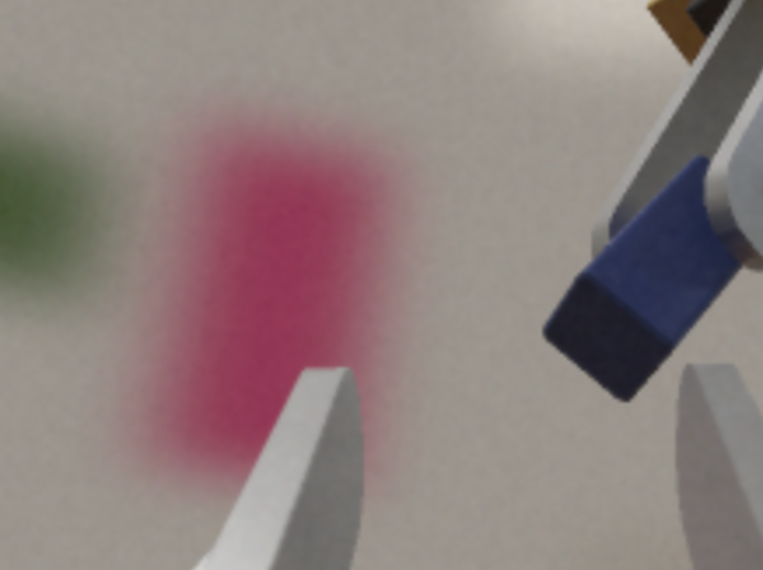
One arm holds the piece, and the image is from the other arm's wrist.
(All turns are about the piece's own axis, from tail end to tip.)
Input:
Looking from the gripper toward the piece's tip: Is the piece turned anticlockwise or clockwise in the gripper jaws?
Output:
Clockwise
